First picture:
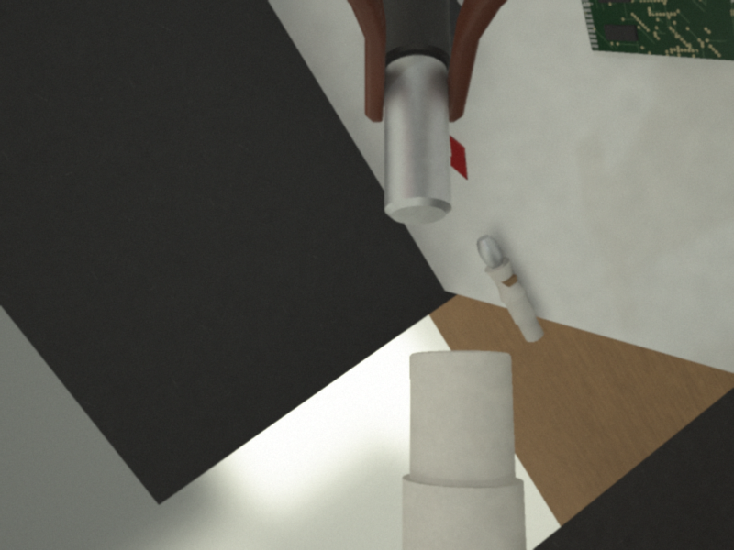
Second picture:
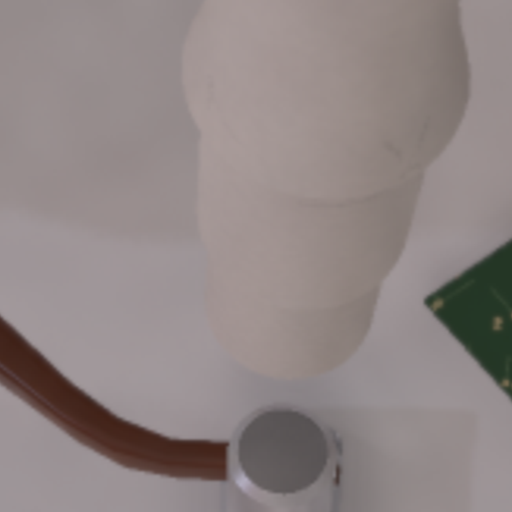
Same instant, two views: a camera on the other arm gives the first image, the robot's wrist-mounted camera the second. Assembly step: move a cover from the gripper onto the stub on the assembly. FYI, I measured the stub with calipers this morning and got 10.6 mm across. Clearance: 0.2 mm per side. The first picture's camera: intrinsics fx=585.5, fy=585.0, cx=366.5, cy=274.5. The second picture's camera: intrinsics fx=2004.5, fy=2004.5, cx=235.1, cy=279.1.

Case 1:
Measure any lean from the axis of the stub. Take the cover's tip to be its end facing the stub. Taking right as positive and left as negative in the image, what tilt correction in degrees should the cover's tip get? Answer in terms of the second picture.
2°

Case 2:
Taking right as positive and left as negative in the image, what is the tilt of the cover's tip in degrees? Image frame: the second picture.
-2°

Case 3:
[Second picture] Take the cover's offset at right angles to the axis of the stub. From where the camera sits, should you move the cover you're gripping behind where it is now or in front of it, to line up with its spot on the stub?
In front
